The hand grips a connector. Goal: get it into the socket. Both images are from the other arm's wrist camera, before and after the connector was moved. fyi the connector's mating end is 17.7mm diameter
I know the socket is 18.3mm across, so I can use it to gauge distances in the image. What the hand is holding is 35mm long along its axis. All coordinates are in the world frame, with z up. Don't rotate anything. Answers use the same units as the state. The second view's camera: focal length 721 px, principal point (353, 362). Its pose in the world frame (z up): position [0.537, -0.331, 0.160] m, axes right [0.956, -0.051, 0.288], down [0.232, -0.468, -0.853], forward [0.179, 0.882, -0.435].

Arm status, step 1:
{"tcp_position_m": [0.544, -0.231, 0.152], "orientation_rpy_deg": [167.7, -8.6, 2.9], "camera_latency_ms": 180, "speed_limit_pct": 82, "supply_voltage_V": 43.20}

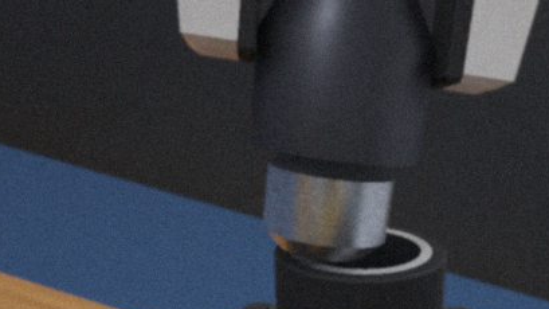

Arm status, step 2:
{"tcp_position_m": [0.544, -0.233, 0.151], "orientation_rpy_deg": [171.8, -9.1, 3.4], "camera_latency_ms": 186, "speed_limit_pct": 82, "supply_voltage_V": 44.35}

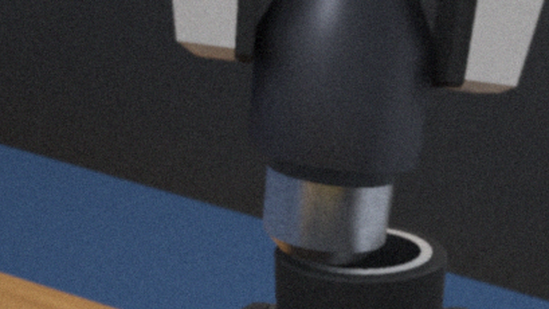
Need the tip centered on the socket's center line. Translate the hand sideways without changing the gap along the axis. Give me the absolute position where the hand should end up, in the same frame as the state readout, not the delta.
[0.550, -0.230, 0.153]
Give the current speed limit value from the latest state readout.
82%
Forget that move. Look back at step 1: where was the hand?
[0.544, -0.231, 0.152]
